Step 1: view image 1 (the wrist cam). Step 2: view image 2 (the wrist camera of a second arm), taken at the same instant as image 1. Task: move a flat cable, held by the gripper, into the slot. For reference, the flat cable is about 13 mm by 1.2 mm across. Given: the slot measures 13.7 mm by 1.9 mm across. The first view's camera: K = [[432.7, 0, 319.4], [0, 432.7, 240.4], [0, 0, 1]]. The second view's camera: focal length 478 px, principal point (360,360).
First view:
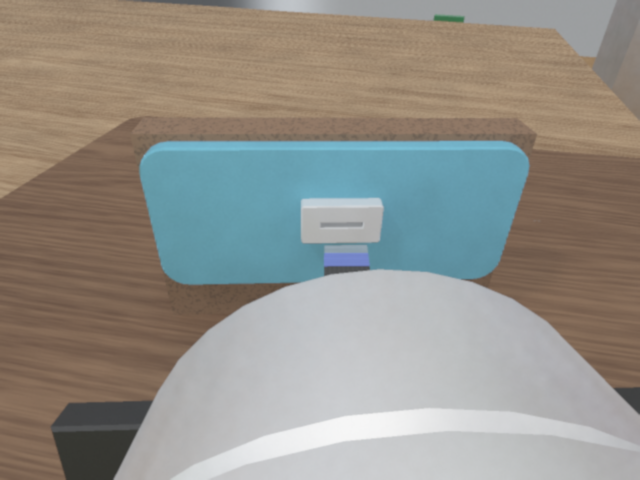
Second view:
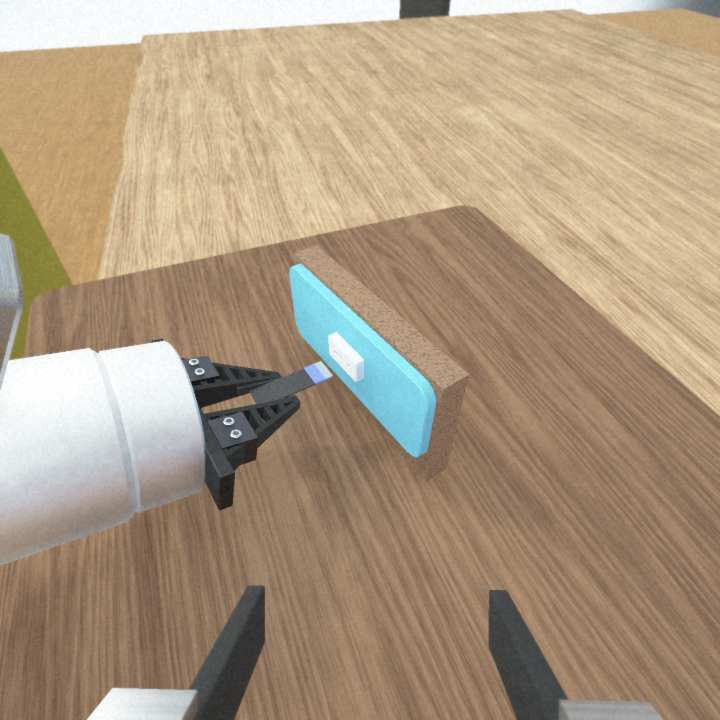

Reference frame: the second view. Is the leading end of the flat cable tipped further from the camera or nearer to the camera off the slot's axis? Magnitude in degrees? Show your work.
If it were straight, the flat cable would be seen about 70° from end-on
It's seen about 73° from end-on
Its tail end leans 73 - 70 = 3° further from the camera, so its leading end points nearer to the camera
Answer: Nearer, 3°
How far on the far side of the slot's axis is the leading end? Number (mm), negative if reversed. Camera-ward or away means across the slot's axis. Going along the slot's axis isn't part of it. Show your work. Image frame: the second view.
The second view: leading end at (326,369), slot at (341,358)
The first view: leading end at (345,246), slot at (341,225)
Let g be the gap along the axis, d the offset away from the second view's camera, and s the offset downward in the second view
s ≈ 1.3 mm
In the second view it looks 9.2 mm out along the axis: 0.93 g + 0.37 d = 9.2
In the first view it looks 0.0 mm across the axis (right is positive): -0.78 d + 0.63 s = 0.0
Solving: g = 9.5 mm, d = 1.0 mm
Answer: +1.0
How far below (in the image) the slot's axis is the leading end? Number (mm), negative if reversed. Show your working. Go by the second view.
Leading end at (326,369), slot at (341,358)
Gap along the axis ≈ 9.5 mm
Pushed straight in, it lands at (342,361)
Its miss has a component of 2.4 px toward the bottom of the picture
Scale that way ≈ 1.91 px/mm
Offset = 2.4 / 1.91 = 1.3 mm
Answer: +1.3
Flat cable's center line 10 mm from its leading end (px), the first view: (346,267)
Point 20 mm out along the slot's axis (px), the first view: (348,264)
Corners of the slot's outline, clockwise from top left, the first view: (320,223), (363,222), (362,227), (320,228)
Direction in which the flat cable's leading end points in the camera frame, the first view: [0.01, -0.57, 0.82]
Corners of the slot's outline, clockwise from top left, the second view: (334,350), (349,365), (349,367), (334,352)
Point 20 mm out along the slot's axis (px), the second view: (308,375)
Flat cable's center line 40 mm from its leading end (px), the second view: (254,399)
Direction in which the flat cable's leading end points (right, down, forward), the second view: [0.86, -0.37, 0.36]
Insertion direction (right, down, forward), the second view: [0.82, -0.41, 0.40]
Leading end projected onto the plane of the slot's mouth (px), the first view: (342,229)
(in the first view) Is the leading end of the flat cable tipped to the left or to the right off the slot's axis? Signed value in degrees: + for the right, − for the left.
+4
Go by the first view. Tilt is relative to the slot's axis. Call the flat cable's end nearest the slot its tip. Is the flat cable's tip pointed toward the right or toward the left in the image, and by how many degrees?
Toward the right, 4°
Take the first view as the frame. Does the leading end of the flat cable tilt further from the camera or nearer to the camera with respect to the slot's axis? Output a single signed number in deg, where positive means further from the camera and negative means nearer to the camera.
+1
